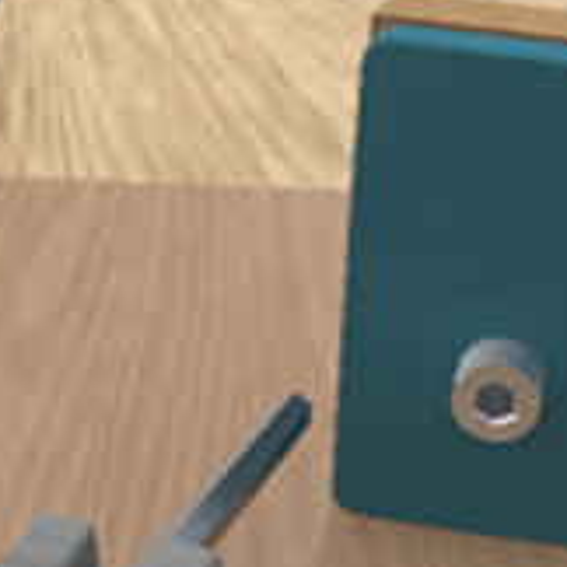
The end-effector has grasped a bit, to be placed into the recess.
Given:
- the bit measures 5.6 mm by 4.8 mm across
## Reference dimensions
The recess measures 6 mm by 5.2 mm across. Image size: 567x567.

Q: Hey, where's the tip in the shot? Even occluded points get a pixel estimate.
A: (295, 408)
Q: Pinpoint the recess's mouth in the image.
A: (495, 403)
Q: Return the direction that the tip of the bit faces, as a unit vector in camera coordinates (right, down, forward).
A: [0.23, -0.25, 0.94]
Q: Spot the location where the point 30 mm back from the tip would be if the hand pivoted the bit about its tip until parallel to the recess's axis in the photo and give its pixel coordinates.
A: (225, 542)
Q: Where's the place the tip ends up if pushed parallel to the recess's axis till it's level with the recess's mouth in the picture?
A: (302, 394)
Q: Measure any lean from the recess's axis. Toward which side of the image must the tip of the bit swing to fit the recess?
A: Left
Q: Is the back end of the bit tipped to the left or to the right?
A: left
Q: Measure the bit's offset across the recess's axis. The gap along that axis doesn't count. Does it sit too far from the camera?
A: Yes.
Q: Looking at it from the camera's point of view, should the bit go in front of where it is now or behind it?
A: front
